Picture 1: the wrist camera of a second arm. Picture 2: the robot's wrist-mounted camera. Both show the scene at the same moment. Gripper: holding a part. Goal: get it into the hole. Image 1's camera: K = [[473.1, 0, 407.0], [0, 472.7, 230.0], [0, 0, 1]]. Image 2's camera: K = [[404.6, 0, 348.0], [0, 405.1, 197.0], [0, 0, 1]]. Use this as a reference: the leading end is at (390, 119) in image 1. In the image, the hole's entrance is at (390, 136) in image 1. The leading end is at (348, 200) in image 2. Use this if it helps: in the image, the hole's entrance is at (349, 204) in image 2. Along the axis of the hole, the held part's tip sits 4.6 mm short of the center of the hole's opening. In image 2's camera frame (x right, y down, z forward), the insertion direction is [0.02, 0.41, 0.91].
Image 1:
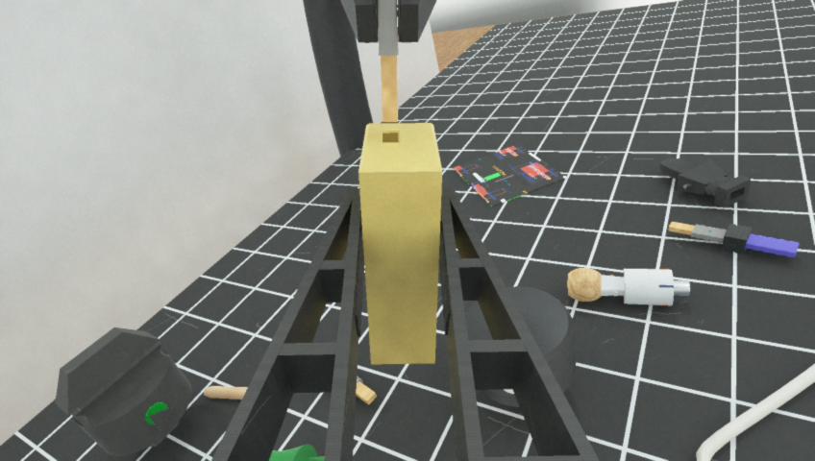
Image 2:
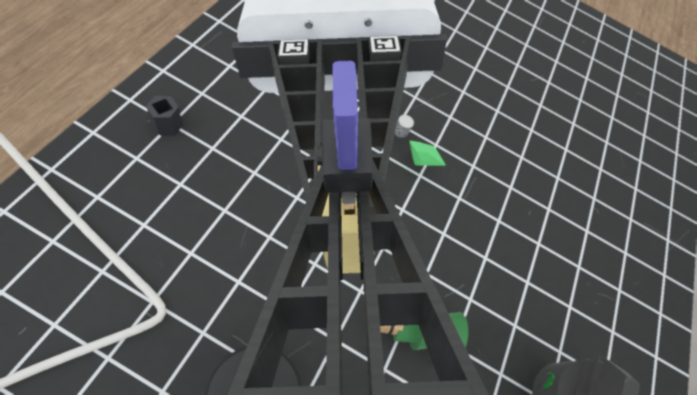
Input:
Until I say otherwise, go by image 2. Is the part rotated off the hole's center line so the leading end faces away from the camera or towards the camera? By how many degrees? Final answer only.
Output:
7° away
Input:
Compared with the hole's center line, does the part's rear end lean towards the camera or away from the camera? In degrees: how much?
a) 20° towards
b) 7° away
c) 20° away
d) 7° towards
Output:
d
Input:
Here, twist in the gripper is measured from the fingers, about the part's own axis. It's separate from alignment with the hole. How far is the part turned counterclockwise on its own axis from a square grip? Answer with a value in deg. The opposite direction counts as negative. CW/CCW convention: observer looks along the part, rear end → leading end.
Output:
0
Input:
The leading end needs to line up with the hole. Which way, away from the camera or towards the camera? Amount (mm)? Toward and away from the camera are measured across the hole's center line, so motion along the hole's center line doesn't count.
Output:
0.1 mm away
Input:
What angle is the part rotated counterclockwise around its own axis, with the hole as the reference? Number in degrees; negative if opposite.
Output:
0
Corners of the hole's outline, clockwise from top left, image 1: (382, 131), (398, 131), (398, 141), (381, 142)
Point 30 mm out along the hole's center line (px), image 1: (387, 9)
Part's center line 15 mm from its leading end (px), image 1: (388, 56)
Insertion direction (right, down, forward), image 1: [0.00, 0.85, 0.53]
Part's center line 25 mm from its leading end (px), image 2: (348, 177)
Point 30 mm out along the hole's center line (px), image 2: (348, 166)
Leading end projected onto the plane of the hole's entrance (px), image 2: (349, 204)
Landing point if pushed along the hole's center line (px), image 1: (390, 136)
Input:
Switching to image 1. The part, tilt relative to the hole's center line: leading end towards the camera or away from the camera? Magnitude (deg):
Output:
7° towards
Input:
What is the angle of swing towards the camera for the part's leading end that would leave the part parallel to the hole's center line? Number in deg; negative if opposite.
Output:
-7
